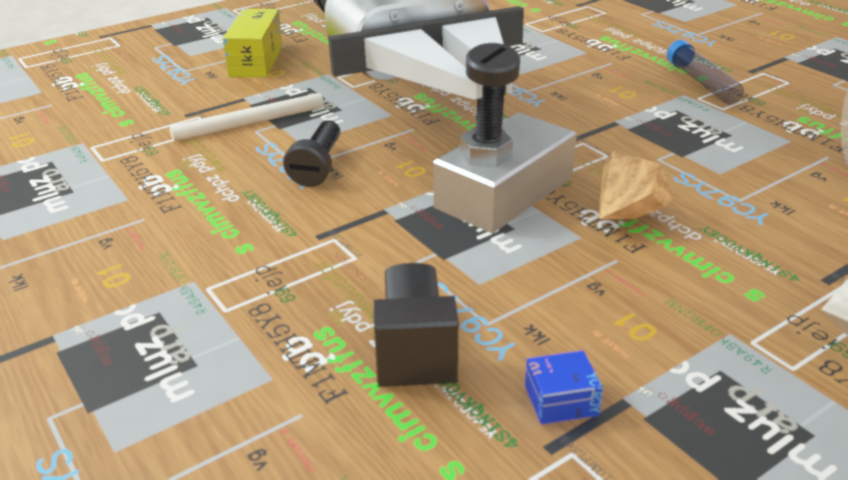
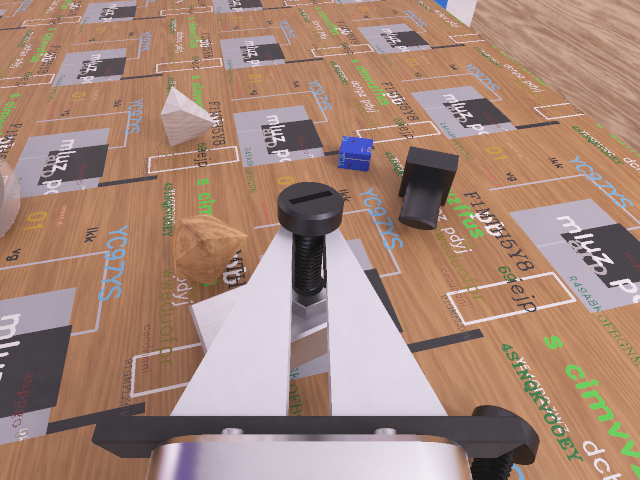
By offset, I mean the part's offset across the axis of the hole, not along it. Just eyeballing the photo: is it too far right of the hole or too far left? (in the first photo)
It's too far right.

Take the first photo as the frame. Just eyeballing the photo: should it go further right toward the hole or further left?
It should go further left.

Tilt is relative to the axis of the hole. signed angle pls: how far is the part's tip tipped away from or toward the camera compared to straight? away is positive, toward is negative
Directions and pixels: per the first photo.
+9.0°

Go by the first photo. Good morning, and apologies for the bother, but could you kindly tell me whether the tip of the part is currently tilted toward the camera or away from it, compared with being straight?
Away
